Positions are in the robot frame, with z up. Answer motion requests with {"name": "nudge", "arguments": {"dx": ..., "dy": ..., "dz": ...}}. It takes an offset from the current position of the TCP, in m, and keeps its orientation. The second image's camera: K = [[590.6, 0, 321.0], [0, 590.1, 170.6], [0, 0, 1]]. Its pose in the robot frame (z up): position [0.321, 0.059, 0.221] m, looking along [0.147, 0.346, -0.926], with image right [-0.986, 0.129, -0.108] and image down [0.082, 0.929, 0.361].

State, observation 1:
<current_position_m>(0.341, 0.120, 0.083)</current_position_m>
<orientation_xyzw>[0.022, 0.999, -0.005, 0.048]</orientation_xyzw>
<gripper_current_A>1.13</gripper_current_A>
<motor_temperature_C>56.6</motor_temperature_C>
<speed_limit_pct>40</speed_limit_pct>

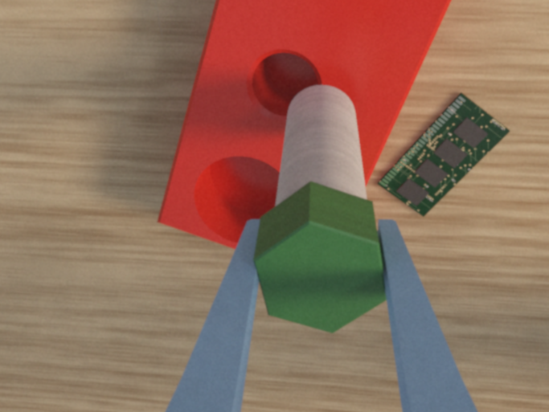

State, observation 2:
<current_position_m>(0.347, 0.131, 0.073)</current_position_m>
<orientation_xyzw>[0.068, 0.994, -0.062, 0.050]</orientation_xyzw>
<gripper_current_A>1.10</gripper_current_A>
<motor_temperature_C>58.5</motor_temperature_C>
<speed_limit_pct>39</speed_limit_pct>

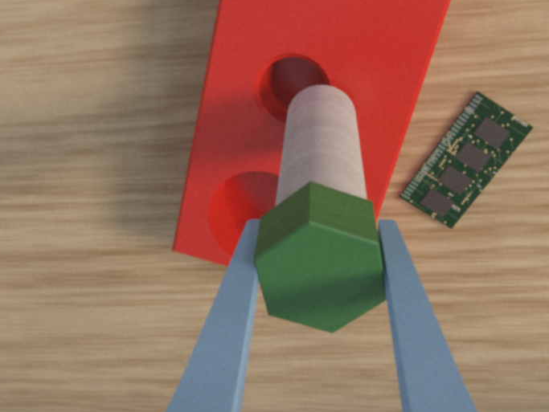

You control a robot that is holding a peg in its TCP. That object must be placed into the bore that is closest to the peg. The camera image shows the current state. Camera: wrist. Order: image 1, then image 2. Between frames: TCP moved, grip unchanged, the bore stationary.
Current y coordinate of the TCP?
0.131
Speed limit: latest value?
39%
